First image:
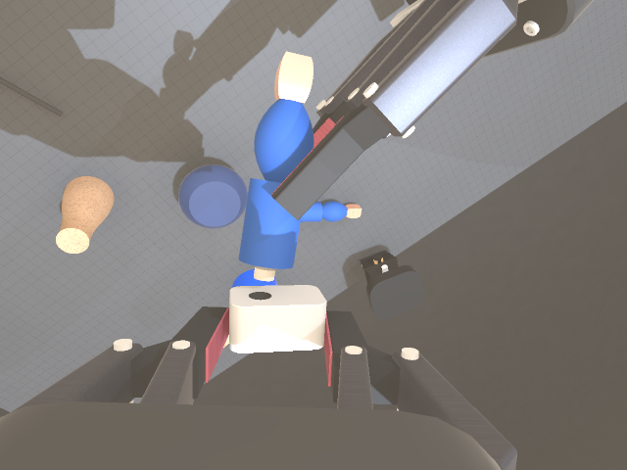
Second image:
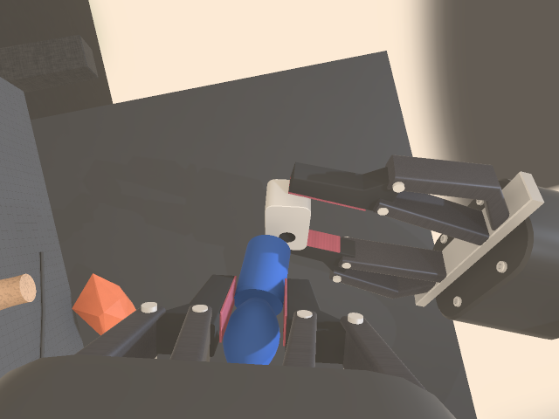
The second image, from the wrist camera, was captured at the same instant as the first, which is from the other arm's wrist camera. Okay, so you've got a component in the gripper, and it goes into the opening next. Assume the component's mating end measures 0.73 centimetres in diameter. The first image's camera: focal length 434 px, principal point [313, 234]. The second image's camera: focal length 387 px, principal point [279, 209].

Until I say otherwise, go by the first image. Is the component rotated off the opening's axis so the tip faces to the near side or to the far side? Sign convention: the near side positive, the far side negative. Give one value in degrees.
5.7
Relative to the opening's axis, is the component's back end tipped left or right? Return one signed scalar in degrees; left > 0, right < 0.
-6.6
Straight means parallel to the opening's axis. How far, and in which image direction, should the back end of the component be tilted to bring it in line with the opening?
6.6° to the left
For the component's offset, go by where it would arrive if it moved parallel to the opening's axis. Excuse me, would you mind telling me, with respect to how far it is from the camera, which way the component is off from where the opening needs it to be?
Too far from the camera
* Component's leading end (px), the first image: [263, 278]
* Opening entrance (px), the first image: [260, 295]
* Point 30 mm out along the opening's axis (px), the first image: [262, 208]
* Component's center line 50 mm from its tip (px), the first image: [284, 137]
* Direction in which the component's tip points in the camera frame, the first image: [-0.16, 0.98, 0.10]
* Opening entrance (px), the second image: [287, 237]
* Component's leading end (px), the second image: [270, 240]
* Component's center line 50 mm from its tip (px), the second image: [250, 340]
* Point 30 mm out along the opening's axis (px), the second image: [284, 295]
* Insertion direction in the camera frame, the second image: [0.04, -0.76, 0.65]
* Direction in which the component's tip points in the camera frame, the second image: [0.13, -0.66, 0.74]
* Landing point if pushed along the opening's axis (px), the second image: [271, 234]
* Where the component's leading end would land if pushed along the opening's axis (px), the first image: [263, 288]
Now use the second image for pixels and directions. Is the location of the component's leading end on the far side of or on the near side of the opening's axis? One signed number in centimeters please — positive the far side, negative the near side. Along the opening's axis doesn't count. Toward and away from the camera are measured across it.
-0.17
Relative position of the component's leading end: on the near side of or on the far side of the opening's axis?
Near side
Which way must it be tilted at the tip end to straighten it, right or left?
left
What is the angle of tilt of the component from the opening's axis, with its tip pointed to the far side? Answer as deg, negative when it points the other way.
7.1
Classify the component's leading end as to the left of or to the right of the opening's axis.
Left
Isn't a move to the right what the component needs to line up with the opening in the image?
Yes
